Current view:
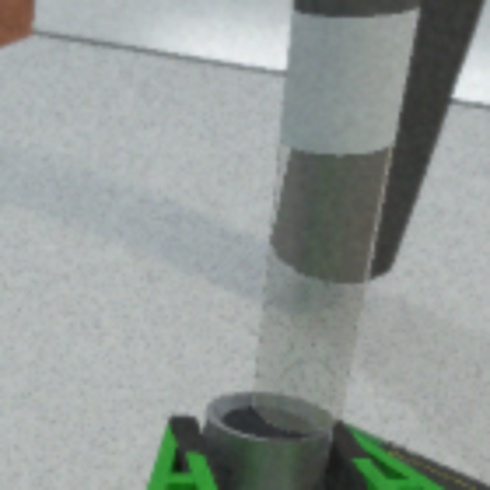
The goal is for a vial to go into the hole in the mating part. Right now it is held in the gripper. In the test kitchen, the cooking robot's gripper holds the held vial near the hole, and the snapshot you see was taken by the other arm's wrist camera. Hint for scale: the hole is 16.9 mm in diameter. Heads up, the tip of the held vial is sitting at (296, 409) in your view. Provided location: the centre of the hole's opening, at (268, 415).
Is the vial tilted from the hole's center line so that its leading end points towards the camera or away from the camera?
away
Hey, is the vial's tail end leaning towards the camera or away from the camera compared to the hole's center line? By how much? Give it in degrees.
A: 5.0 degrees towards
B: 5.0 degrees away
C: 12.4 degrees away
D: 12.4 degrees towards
D
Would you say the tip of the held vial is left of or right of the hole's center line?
right
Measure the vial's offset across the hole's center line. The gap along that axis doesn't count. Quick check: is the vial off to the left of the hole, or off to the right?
It's off to the right.
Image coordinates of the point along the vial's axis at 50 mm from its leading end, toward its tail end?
(336, 134)
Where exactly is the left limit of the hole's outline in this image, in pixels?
(223, 409)
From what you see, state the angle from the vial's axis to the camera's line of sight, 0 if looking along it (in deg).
55.1 degrees
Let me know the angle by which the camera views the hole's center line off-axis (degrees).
66.9 degrees
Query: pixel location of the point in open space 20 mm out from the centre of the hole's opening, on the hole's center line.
(283, 312)
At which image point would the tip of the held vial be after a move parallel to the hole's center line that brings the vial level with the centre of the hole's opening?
(295, 417)
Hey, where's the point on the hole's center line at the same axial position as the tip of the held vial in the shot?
(269, 407)
